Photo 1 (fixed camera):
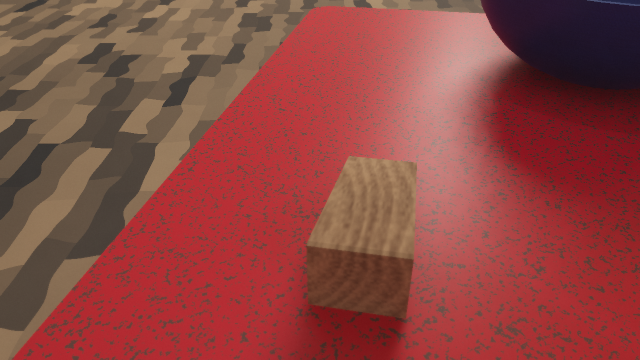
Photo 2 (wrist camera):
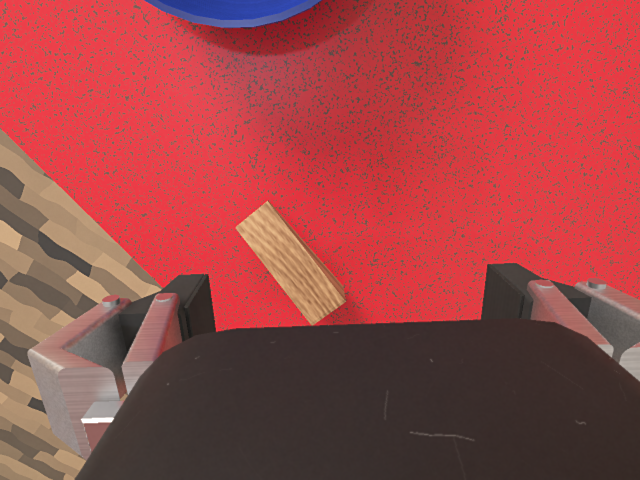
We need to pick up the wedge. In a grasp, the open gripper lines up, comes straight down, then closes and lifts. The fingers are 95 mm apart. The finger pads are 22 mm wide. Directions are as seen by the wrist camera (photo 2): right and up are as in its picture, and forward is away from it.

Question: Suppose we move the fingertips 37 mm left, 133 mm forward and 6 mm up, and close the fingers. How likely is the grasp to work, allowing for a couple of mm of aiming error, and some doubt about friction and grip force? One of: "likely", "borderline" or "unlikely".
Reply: borderline

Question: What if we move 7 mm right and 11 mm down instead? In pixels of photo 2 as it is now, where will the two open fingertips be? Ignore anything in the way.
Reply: (233, 333) and (504, 323)

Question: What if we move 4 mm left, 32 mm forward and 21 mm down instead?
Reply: (223, 339) and (442, 331)
